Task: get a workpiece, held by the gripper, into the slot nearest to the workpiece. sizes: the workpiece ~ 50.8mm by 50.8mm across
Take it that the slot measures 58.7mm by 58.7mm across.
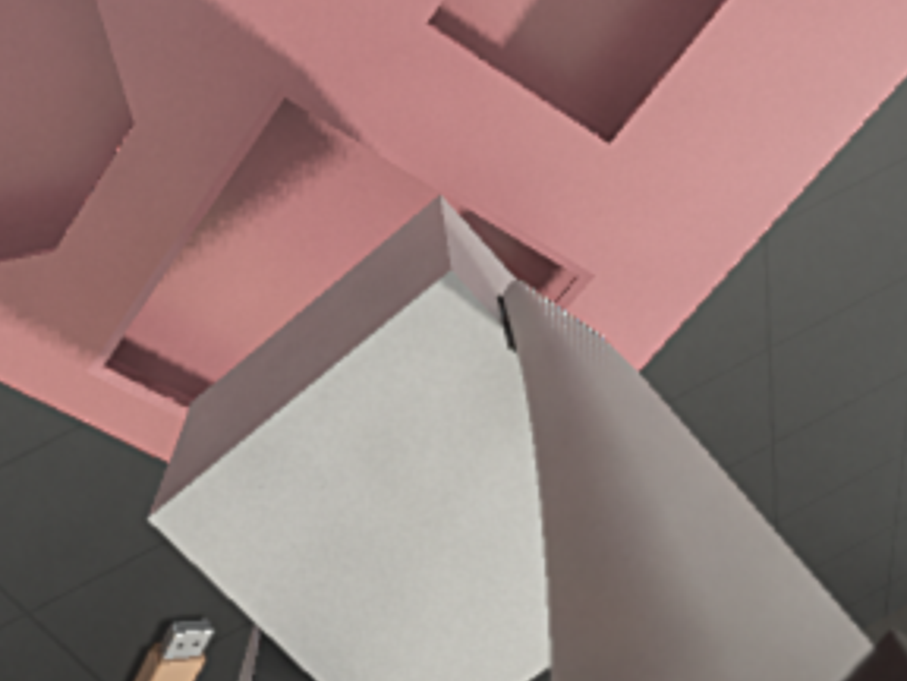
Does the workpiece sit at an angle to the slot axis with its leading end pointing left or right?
right
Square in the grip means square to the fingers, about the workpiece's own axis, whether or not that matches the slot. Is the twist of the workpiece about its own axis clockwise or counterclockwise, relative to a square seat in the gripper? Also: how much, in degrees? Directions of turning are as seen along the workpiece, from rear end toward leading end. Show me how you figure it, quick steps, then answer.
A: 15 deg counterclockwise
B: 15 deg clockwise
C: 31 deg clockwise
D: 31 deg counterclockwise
Across its leading end, its midline runs from (301,513) to (548,316)
Square in the fingers, that would run from (331,537) to (517,289)
So it's rolled about 15° clockwise
So: B
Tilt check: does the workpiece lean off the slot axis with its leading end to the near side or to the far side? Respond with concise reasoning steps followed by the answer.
If it were straight, the workpiece would be seen about 36° from end-on
It's seen about 24° from end-on
Its rear end leans 36 - 24 = 12° to the near side, so its leading end points to the far side
So: far side
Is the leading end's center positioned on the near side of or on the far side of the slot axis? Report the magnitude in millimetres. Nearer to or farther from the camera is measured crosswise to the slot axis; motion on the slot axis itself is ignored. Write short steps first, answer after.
Leading end at (421,417), slot at (338,324)
Gap along the axis ≈ 23.5 mm
Pushed straight in, it lands at (410,337)
Its miss has a component of 20.0 px to the far side
Scale that way ≈ 4.97 px/mm
Offset = 20.0 / 4.97 = 4.0 mm
So: far side, 4.0 mm
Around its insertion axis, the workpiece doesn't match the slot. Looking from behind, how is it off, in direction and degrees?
Clockwise by 15°
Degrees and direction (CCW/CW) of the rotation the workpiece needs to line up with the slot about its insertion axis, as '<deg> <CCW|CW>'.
15 CCW
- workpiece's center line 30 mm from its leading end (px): (426,509)
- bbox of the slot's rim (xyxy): [101, 99, 579, 509]
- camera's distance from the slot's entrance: 21.8 cm
